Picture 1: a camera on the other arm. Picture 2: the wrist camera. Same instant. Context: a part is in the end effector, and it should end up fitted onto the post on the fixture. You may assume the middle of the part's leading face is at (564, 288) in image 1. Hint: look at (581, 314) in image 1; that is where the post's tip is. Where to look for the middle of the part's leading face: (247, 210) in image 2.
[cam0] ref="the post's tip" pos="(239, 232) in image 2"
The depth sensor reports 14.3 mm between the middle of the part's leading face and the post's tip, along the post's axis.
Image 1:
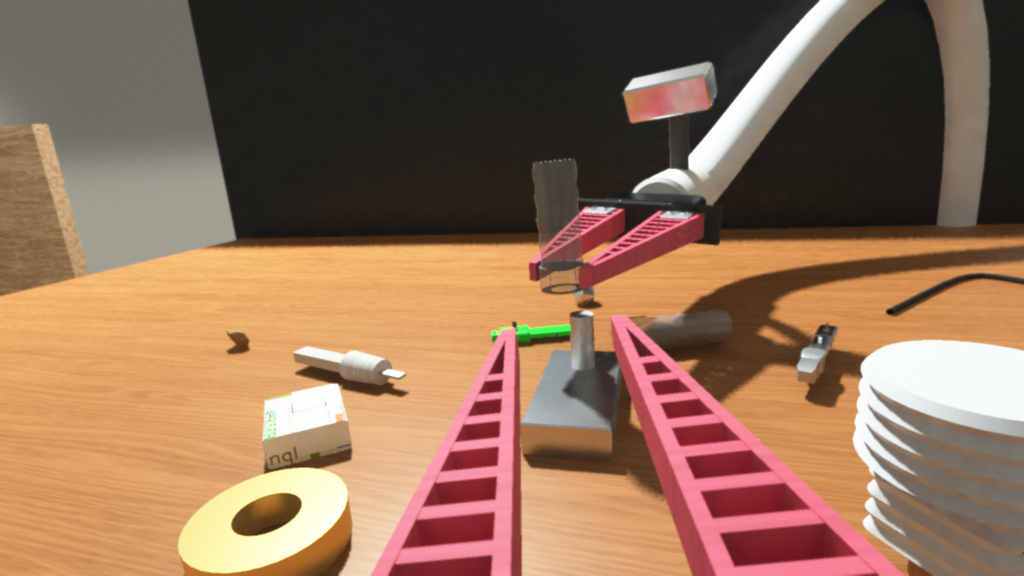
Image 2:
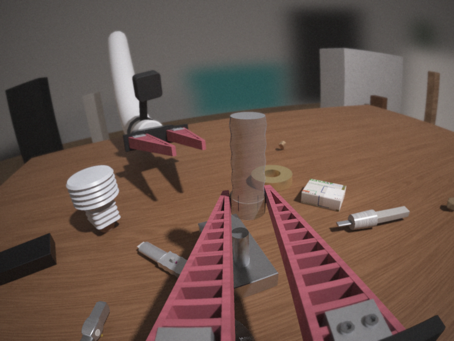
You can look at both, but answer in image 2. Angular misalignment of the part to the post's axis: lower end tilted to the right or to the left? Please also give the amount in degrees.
3° left
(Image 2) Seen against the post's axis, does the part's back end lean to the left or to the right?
Right
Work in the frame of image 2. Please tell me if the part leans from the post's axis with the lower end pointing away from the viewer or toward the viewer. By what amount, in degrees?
0°
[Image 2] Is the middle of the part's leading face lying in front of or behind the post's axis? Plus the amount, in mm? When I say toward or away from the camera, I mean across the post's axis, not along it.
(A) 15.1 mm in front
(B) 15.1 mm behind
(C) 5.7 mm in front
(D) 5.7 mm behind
D
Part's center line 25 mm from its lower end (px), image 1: (559, 239)
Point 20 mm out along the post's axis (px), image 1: (580, 275)
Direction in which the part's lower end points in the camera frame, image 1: [0.10, 0.97, 0.23]
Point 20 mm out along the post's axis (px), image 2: (238, 208)
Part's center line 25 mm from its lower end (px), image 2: (248, 175)
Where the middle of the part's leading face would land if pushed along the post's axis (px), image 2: (248, 227)
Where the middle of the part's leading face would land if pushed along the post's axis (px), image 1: (565, 315)
